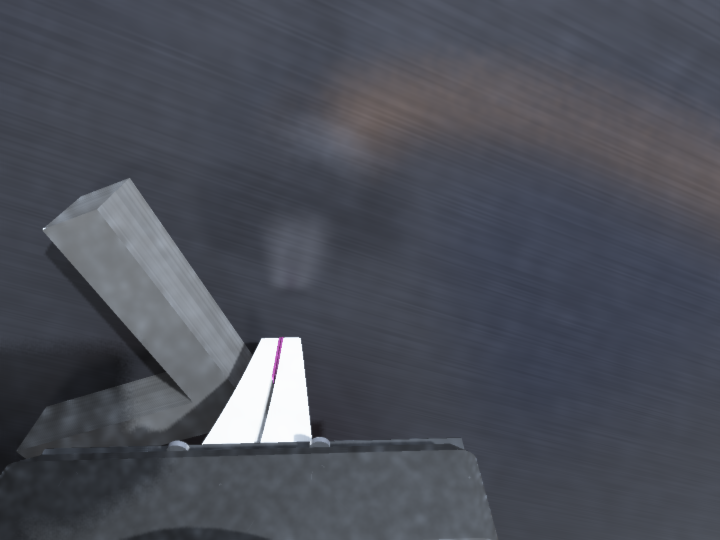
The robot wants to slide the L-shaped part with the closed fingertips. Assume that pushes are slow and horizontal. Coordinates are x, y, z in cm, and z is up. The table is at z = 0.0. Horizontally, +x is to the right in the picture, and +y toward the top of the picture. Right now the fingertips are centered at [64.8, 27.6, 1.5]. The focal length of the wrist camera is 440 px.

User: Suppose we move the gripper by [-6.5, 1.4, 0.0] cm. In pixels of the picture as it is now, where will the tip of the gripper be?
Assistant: [85, 315]

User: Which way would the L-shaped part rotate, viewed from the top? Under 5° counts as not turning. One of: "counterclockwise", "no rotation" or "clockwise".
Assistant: counterclockwise

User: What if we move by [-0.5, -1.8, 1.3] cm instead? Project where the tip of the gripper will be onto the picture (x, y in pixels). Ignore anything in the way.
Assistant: [267, 403]

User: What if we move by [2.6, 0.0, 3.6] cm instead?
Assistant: [357, 425]

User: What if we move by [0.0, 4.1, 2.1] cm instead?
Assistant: [257, 283]

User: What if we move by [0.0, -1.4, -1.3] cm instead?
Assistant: [288, 343]
